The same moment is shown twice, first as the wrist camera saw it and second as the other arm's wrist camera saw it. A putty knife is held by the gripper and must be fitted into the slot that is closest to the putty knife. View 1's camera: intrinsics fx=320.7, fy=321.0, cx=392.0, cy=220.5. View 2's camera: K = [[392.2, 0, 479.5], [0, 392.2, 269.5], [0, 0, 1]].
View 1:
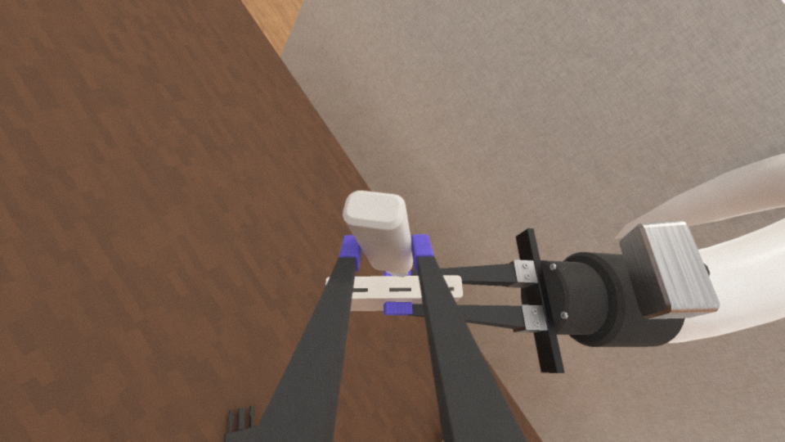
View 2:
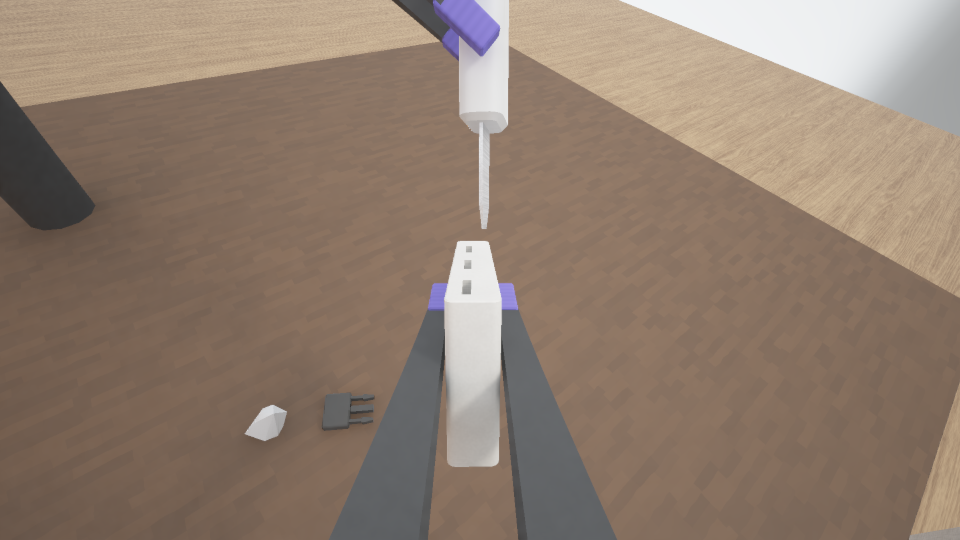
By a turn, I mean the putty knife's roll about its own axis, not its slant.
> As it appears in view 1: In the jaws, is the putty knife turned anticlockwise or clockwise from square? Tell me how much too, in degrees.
Clockwise, 12 degrees
